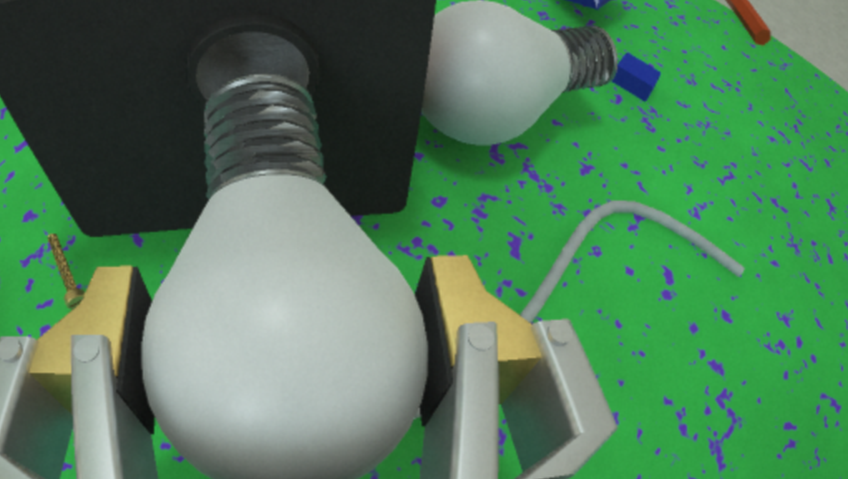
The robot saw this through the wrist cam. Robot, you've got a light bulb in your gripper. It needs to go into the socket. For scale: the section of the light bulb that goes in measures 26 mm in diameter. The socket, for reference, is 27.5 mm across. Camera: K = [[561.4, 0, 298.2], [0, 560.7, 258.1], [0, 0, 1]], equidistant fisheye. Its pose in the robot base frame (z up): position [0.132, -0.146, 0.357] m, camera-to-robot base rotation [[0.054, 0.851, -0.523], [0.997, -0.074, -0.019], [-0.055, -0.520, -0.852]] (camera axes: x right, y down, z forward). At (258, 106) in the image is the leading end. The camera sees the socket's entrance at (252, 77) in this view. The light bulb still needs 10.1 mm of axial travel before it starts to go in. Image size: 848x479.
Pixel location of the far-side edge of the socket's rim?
(252, 117)

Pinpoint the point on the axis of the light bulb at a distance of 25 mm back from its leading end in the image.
(268, 201)

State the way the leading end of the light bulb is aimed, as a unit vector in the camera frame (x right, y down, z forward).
[-0.11, -0.93, 0.36]

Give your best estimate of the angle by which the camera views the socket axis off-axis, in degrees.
40

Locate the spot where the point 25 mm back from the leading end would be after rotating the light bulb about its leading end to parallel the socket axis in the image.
(259, 190)

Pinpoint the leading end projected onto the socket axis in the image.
(252, 105)

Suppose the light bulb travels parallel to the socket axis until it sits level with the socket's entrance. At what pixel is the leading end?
(258, 78)

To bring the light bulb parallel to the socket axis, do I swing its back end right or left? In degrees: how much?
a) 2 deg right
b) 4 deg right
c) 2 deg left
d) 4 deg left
d

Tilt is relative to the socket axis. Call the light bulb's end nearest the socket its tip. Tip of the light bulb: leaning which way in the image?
Left

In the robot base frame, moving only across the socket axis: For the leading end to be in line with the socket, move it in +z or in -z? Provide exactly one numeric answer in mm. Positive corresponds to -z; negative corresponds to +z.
-0.6

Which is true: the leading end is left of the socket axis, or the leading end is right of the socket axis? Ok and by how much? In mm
1.4 mm right

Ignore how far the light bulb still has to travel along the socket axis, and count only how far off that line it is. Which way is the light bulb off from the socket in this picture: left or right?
right

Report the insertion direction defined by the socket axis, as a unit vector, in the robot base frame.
[-1.00, 0.00, 0.00]

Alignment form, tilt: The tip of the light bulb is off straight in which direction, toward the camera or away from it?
The tip is off straight by 10° toward the camera.

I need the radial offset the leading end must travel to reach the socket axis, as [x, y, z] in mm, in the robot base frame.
[0.0, -1.3, 0.6]

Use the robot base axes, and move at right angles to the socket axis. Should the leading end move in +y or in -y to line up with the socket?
-y

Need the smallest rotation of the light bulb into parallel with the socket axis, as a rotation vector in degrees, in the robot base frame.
[0, -11, -3]
